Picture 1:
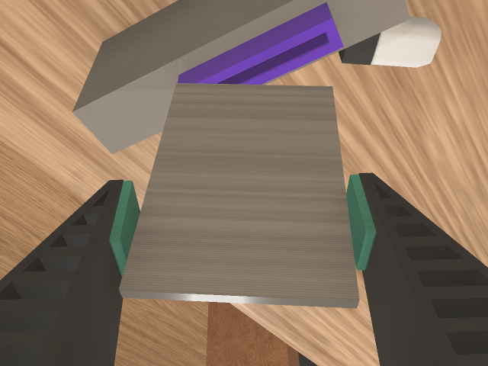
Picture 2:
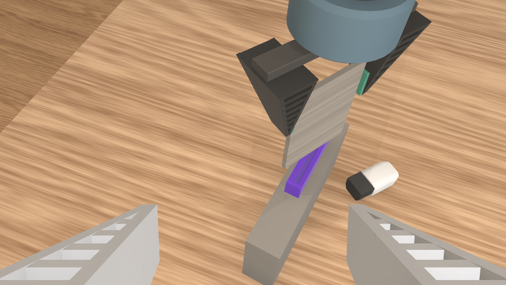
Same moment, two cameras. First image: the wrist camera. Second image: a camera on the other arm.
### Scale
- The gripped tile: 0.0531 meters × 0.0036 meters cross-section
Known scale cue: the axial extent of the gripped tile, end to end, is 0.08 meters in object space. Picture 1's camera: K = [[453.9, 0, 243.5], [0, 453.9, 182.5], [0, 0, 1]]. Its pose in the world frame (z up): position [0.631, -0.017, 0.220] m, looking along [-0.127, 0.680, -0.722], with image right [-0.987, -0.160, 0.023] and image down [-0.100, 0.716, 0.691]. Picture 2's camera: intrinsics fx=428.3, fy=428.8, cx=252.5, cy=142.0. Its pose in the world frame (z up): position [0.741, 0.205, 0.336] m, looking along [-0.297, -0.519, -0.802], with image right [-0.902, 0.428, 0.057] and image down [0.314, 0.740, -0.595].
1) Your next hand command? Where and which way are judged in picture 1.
Tilt the gripped tile's rear end 5 deg to the right and 3 deg nearer to the camera, pivoting on its tip. Turn it 26 deg anticlockwise, as seen from its rear end. Move the gripped tile 1.6 mm to the right and 0.7 mm nearer to the camera. Then guide it straight in.
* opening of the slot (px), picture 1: [257, 70]
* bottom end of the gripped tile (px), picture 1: [253, 88]
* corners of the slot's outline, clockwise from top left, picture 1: [190, 96], [325, 32], [329, 42], [195, 104]
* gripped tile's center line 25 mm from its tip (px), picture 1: [250, 136]
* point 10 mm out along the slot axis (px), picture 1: [258, 85]
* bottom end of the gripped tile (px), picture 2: [312, 149]
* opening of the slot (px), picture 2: [310, 155]
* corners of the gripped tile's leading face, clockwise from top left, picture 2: [281, 165], [337, 129], [340, 133], [284, 169]
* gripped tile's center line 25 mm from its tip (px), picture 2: [317, 130]
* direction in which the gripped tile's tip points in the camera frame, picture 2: [-0.02, 0.52, 0.85]
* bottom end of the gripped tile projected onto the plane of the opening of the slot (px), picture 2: [309, 157]
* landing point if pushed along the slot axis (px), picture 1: [252, 72]
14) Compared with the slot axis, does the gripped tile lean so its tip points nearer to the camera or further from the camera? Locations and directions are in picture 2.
further
